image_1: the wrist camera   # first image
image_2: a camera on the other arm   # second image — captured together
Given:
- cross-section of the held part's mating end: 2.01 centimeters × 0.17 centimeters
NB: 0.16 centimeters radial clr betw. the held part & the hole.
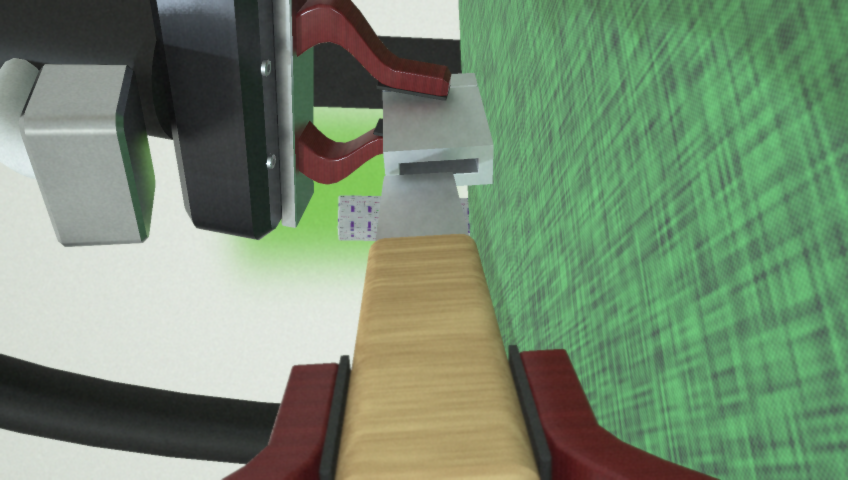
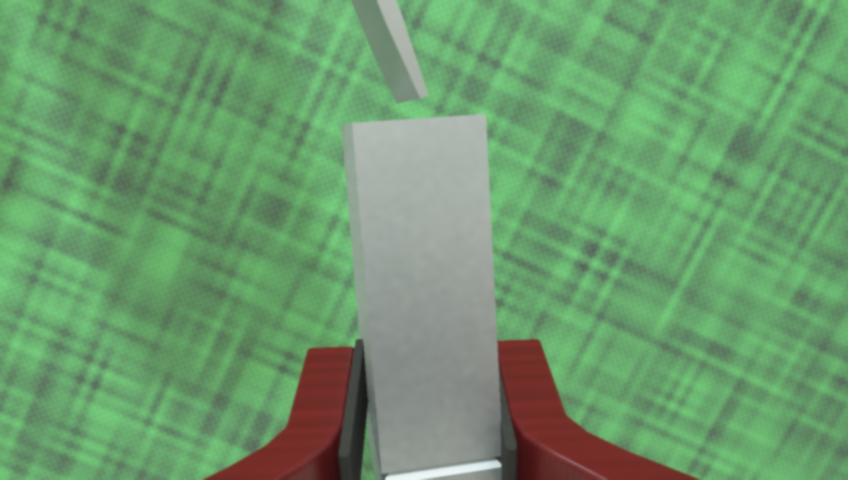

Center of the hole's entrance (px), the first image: (439, 168)
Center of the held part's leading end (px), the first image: (418, 175)
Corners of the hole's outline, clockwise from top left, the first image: (399, 163), (478, 158), (478, 172), (400, 177)
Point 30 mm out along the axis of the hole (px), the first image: (447, 231)
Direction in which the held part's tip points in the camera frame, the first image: [-0.03, -0.35, 0.94]
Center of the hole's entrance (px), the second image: (400, 120)
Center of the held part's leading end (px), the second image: (410, 100)
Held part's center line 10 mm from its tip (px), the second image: (376, 14)
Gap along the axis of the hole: 2.2 mm
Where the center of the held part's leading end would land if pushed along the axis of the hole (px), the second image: (411, 119)
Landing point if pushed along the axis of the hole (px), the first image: (418, 171)

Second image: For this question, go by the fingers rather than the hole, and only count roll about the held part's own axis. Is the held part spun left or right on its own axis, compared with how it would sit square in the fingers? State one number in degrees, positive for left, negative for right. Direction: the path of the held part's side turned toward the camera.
0

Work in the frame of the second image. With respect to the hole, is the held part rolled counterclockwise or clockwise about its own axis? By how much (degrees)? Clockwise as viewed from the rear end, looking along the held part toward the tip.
0 degrees

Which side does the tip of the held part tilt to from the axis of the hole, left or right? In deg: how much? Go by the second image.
Right, 18 degrees

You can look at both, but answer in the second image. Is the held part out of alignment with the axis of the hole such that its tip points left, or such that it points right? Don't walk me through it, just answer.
Right

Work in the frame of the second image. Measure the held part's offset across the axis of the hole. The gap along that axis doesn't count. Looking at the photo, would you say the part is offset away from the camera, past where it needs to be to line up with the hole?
No

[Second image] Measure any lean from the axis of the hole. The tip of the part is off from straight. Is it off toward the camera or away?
away
